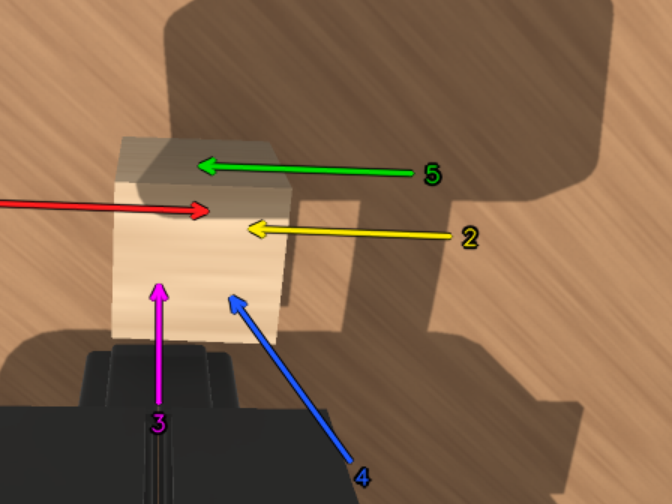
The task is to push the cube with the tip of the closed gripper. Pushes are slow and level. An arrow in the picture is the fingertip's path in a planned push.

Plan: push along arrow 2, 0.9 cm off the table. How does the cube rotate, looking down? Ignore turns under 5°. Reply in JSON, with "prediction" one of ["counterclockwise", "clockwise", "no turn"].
{"prediction": "no turn"}
